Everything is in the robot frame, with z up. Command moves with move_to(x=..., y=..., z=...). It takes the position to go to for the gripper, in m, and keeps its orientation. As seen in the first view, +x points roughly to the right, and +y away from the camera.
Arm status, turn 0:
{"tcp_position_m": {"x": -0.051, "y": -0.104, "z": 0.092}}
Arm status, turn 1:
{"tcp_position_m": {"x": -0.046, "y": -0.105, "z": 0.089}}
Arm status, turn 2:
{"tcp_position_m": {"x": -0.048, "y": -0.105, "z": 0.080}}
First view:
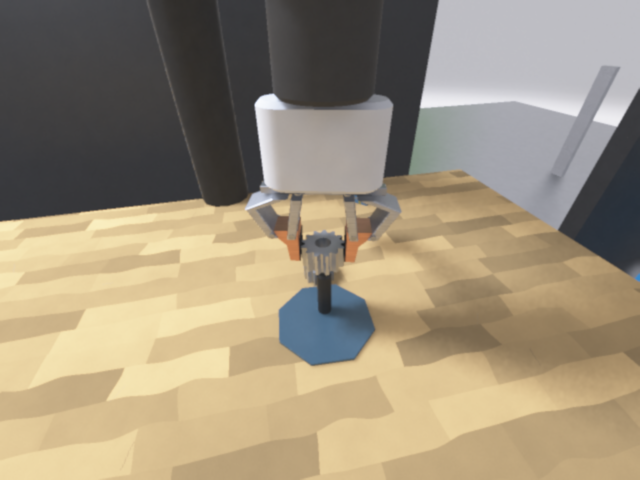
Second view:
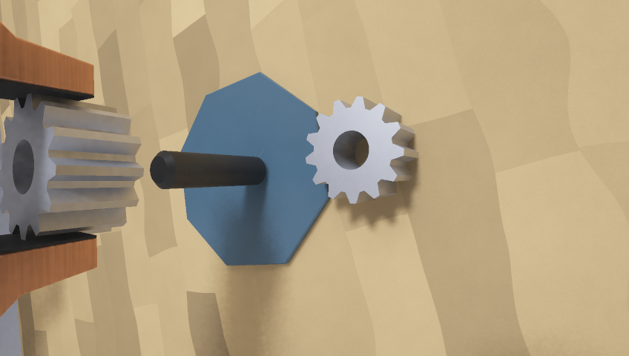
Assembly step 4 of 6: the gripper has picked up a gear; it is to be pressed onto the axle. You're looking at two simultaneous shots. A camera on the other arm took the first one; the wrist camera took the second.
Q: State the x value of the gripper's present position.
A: -0.048 m
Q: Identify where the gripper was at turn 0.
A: {"x": -0.051, "y": -0.104, "z": 0.092}
